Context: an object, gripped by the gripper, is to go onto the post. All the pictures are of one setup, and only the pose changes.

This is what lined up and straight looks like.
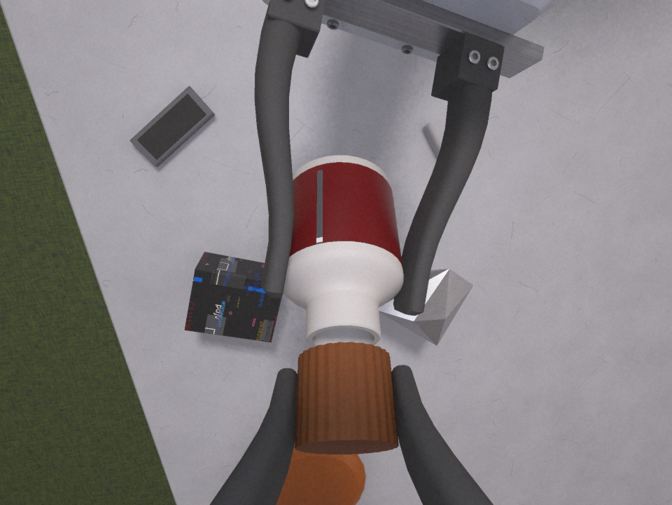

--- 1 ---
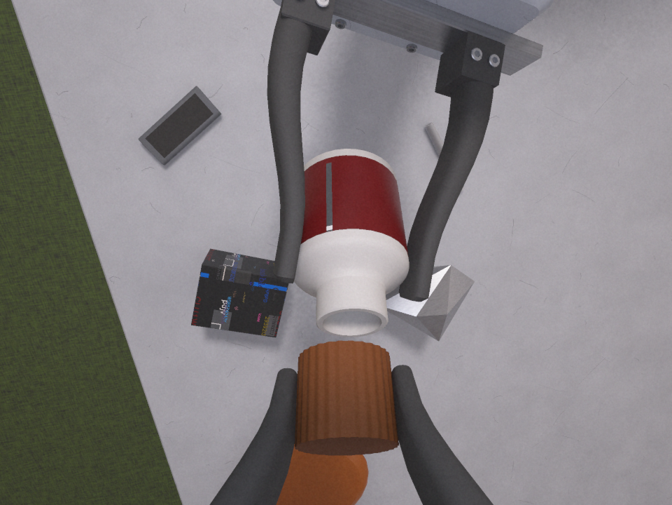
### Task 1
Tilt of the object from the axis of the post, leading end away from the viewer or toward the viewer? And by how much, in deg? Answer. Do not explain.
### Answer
1° away
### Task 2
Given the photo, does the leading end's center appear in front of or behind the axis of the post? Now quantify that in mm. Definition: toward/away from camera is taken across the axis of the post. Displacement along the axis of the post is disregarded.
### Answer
2.3 mm in front
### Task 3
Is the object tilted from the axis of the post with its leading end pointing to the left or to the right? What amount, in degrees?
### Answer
0°
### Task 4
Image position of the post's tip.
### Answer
(352, 323)
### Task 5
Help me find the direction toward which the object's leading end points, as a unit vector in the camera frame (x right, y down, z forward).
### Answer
[-0.02, -0.81, 0.59]

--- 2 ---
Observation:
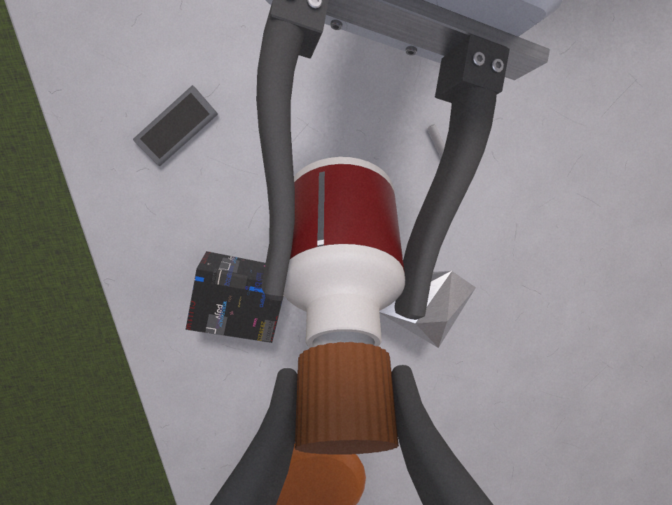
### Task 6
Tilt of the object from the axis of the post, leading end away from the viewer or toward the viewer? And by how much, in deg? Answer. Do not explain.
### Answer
0°
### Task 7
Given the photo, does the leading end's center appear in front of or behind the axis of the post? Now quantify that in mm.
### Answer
0.4 mm behind
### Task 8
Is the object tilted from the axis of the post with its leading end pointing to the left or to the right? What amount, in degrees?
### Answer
1° left
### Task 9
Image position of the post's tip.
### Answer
(343, 343)
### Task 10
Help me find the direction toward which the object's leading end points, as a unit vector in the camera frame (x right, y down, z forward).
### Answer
[-0.02, -0.83, 0.56]

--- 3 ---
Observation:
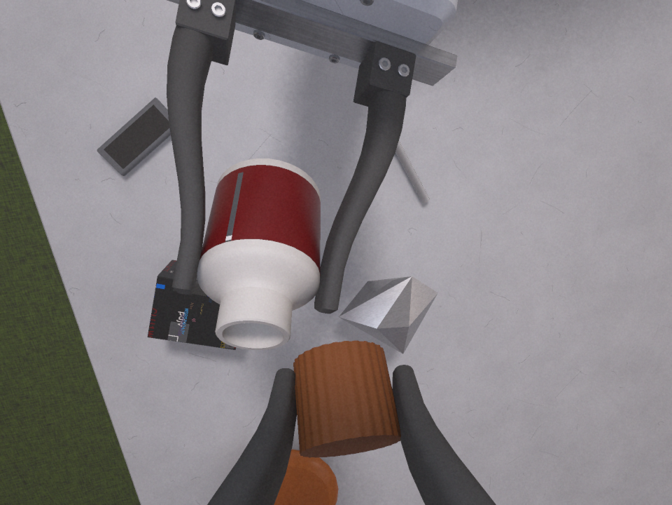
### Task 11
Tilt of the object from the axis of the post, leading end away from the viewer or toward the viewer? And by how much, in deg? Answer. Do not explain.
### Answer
1° toward
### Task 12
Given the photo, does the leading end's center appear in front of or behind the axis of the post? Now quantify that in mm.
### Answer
4.3 mm in front
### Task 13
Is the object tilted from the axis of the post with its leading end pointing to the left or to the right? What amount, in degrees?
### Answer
7° left
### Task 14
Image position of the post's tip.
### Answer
(253, 336)
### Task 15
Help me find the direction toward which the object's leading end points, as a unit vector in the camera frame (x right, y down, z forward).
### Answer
[-0.13, -0.81, 0.57]

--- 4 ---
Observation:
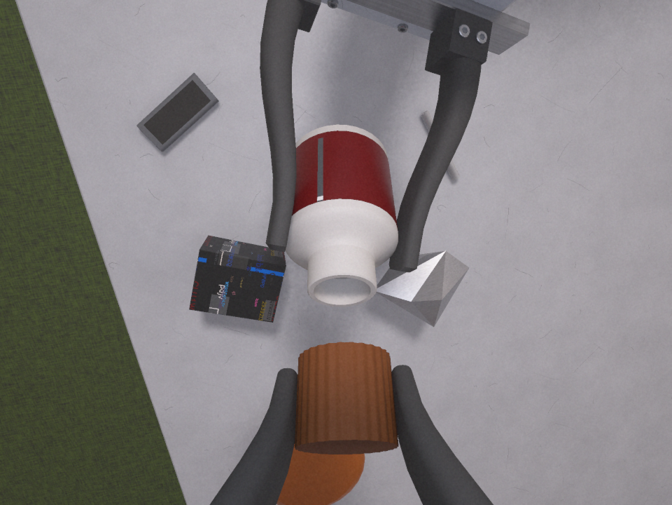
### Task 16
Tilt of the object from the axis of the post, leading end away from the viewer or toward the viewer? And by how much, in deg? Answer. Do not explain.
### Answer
0°
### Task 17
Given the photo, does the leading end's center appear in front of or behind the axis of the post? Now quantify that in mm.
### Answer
0.1 mm in front
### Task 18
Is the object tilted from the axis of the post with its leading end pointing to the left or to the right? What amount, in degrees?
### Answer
0°
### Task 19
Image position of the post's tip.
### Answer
(342, 291)
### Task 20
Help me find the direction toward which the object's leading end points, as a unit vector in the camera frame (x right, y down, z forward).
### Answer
[-0.01, -0.83, 0.56]

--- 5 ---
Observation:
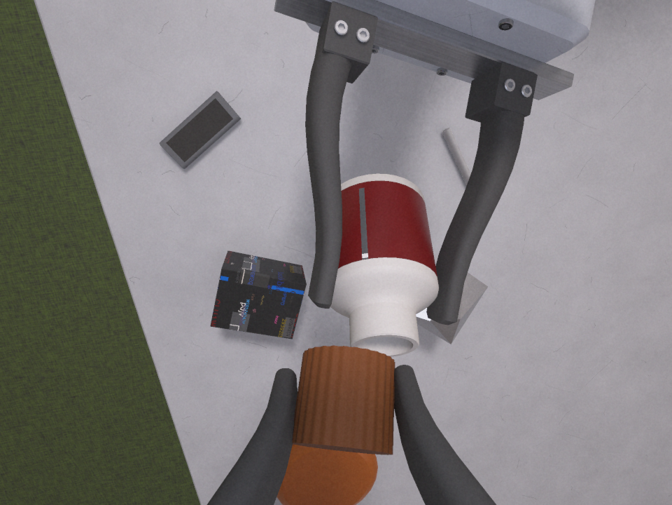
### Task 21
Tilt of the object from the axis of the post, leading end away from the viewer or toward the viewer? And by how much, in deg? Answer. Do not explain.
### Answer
3° toward
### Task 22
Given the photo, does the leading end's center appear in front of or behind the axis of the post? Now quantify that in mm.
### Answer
15.4 mm in front
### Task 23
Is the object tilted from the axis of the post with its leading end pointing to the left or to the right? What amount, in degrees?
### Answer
6° right
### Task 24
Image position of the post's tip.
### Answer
(384, 347)
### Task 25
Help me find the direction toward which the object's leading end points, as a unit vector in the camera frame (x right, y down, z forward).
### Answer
[0.10, -0.87, 0.48]

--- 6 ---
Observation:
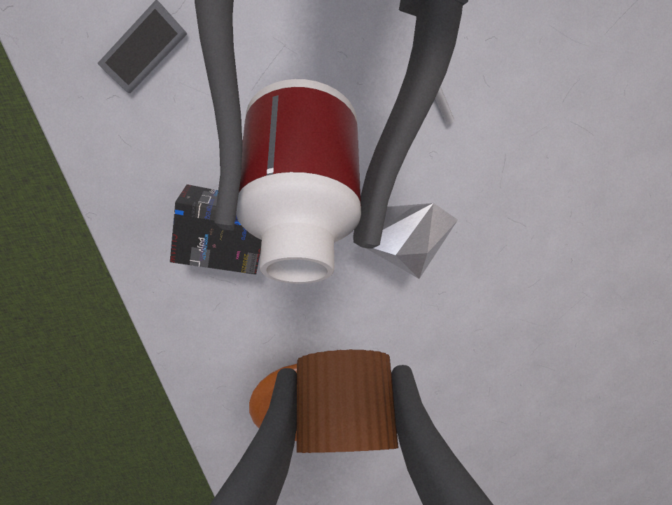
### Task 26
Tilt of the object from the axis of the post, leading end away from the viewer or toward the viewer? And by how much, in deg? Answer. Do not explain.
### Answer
2° away
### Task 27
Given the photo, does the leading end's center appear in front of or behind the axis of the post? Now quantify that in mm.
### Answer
4.7 mm behind
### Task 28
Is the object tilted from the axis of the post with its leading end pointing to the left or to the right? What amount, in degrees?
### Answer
2° left
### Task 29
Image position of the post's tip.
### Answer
(297, 271)
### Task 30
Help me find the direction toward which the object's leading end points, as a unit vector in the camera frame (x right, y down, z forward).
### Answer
[-0.04, -0.90, 0.44]
